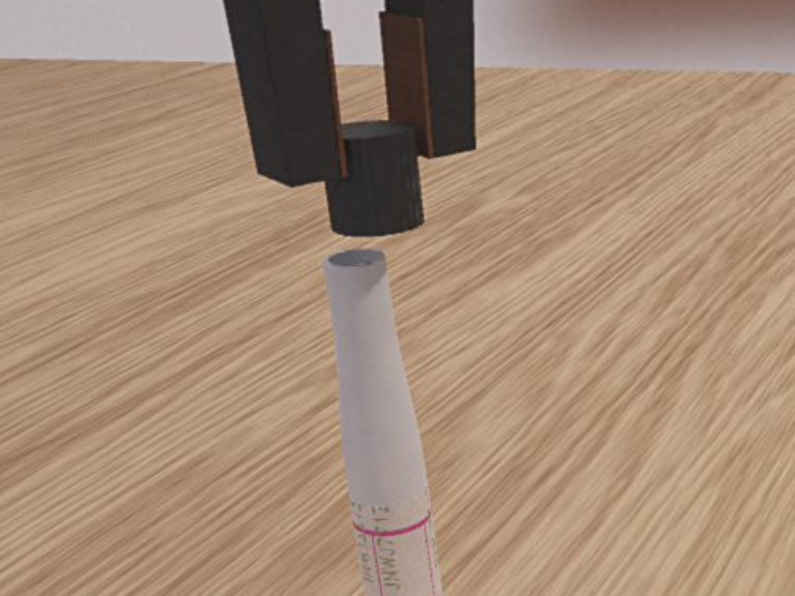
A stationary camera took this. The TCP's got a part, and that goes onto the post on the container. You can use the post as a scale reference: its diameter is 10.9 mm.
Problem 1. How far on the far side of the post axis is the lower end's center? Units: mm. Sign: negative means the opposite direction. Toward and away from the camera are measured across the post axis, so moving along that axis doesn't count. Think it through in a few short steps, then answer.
Lower end at [378, 224], post at [353, 257]
Gap along the axis ≈ 6.2 mm
Pushed straight on, it lands at [382, 259]
Its miss has a component of 5.5 px toward the camera
Scale that way ≈ 1.69 px/mm
Offset = 5.5 / 1.69 = 3.3 mm
Answer: -3.3
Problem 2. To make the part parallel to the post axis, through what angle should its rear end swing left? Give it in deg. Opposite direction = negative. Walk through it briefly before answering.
Lower end at [378, 224]
10 mm back along its center line: [370, 166]
If it were straight, that would be at [370, 166]
The difference has a component of 0.8 px right
At about 6.02 px/mm, that's 0.8 / 6.02 = 0.1 mm
Its rear end leans asin(0.1 / 10) = 1° that way, so its lower end points left
Answer: +1
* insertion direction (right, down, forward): [0.05, 0.89, 0.45]
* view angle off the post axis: 73°
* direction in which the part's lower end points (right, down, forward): [0.05, 0.90, 0.43]
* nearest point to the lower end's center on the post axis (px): [348, 222]
